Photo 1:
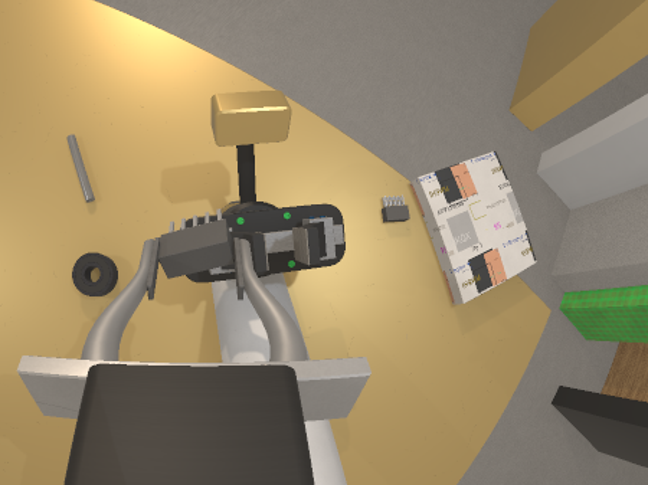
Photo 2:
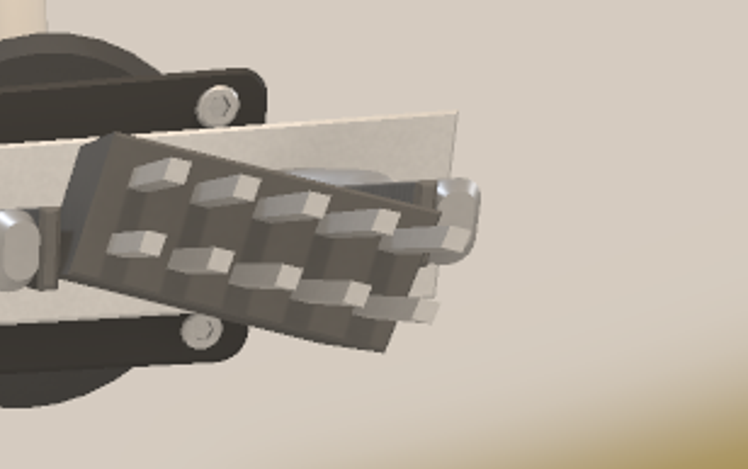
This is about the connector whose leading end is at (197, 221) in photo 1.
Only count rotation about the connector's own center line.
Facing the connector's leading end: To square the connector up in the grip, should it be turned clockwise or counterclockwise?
Counterclockwise
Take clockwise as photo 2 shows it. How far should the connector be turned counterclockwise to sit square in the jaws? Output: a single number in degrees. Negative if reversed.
16.9
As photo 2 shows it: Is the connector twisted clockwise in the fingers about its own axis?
Yes
